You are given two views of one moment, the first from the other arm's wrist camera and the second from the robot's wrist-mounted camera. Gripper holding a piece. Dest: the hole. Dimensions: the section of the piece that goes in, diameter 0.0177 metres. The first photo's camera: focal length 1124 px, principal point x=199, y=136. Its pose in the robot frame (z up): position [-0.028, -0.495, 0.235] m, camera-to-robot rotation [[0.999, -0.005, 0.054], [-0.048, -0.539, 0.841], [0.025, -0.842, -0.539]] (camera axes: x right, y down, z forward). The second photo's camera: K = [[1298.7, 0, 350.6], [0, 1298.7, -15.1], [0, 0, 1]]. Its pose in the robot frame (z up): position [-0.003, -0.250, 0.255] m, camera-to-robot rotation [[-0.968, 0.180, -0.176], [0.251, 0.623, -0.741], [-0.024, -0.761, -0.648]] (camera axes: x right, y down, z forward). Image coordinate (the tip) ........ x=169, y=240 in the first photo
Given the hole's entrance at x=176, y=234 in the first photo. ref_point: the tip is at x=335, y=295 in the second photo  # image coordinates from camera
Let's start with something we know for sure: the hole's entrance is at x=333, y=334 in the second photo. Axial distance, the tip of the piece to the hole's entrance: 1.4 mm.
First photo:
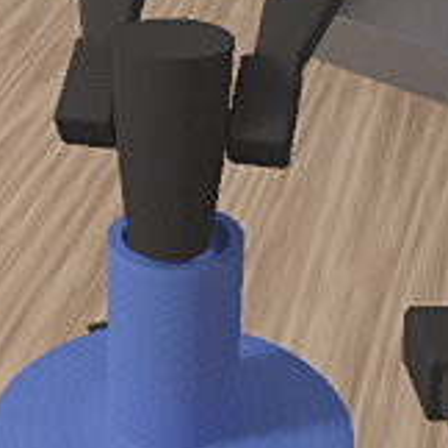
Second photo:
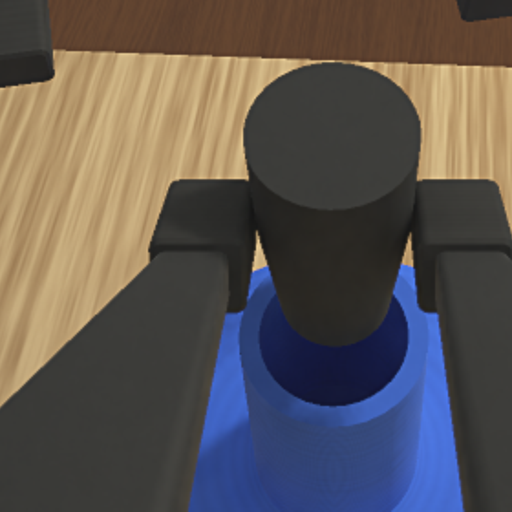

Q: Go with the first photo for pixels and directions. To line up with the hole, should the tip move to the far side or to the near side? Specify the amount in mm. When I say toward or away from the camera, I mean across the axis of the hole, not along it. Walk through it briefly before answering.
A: The first photo: tip at x=169, y=240, hole at x=176, y=234
The second photo: tip at x=335, y=295, hole at x=333, y=334
Let g be the gap along the axis, d the offset away from the first photo's camera, and s the offset to the right in the first photo
s ≈ -1.1 mm
In the first photo it looks -1.0 mm out along the axis: 0.87 g + 0.49 d = -1.0
In the second photo it looks 4.7 mm out along the axis: 0.44 g - 0.88 d - 0.16 s = 4.7
Solving: g = 1.4 mm, d = -4.5 mm
Answer: far side, 4.5 mm
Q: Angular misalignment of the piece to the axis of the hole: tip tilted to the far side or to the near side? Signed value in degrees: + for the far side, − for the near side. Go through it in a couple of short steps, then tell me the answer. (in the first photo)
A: If it were straight, the piece would be seen about 60° from end-on
It's seen about 60° from end-on
Its rear end leans 60 - 60 = 0°
Answer: 0
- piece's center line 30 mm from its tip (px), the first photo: x=173, y=70
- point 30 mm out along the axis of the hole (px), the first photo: x=180, y=69
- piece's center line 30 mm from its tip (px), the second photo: x=332, y=161
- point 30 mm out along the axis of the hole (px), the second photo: x=331, y=205
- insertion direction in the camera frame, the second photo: [0.00, 0.66, 0.75]
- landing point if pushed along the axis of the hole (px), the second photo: x=335, y=300
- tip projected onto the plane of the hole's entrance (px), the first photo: x=169, y=247
